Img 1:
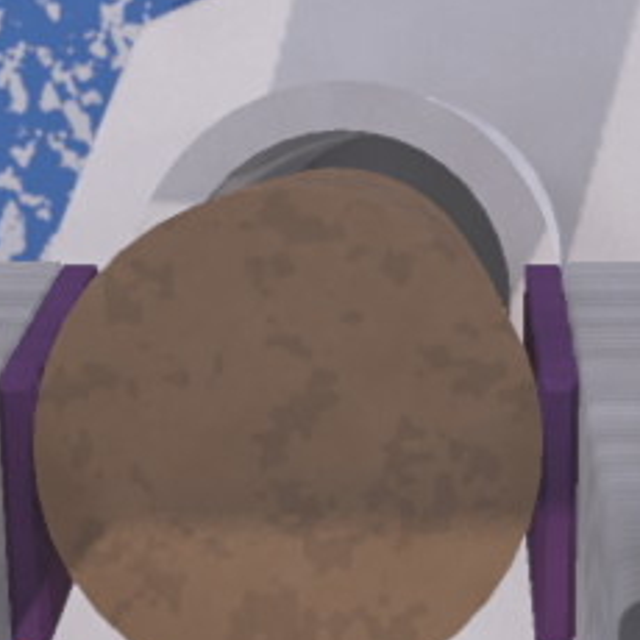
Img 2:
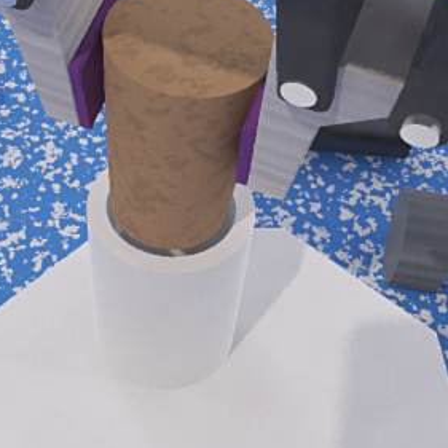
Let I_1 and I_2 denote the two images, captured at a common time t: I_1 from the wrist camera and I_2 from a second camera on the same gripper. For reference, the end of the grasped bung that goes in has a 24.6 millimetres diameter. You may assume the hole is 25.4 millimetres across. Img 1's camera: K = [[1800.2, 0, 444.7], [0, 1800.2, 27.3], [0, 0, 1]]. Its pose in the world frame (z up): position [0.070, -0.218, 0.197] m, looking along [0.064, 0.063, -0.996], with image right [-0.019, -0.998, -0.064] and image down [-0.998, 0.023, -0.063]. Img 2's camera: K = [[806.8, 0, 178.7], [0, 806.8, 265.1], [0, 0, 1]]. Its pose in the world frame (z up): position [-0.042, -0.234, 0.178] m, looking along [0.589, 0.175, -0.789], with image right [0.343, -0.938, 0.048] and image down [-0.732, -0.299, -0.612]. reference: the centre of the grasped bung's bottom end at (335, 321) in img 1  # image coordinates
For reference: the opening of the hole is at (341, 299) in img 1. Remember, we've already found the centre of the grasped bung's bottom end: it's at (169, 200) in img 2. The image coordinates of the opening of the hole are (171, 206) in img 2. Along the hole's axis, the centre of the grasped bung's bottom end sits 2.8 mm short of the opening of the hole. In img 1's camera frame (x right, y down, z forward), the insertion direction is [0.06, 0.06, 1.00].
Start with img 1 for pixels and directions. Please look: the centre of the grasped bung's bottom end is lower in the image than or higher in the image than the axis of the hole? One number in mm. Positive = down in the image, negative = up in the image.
1.4

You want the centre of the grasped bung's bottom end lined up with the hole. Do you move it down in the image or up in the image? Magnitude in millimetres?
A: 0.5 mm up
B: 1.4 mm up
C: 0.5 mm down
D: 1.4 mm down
B

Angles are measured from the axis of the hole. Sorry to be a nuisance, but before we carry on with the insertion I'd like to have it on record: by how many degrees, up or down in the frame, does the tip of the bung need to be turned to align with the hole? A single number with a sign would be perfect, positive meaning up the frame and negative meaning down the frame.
-3°

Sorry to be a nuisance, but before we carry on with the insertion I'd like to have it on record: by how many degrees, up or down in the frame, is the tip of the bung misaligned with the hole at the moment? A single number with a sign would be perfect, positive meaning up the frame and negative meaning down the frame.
+3°
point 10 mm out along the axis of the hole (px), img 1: (324, 312)
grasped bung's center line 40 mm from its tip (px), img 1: (288, 442)
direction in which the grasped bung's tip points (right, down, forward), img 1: [0.00, 0.01, 1.00]
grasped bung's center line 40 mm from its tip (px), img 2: (189, 36)
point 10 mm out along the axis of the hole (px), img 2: (173, 169)
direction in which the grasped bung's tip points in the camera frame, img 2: [-0.09, 0.55, 0.83]
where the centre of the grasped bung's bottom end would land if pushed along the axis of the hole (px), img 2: (168, 210)
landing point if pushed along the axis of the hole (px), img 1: (340, 317)
